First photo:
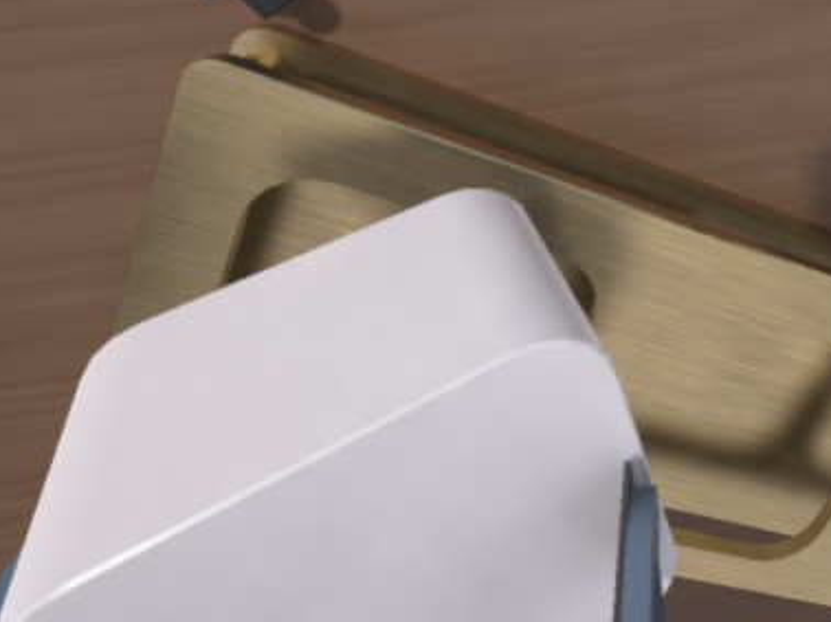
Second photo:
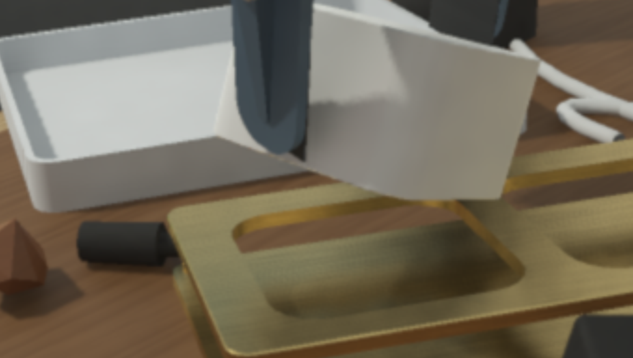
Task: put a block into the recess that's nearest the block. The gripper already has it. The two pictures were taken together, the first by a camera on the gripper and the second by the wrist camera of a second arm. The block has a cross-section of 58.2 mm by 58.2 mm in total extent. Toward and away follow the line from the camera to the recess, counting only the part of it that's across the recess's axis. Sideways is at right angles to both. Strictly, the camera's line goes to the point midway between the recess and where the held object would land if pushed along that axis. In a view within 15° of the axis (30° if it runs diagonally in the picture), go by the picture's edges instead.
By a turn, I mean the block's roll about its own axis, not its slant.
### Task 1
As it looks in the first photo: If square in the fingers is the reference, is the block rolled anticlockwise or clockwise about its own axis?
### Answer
Anticlockwise
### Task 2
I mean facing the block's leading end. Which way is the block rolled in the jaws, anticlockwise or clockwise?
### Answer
Clockwise
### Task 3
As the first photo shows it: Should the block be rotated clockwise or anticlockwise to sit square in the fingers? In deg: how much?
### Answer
Clockwise, 10°
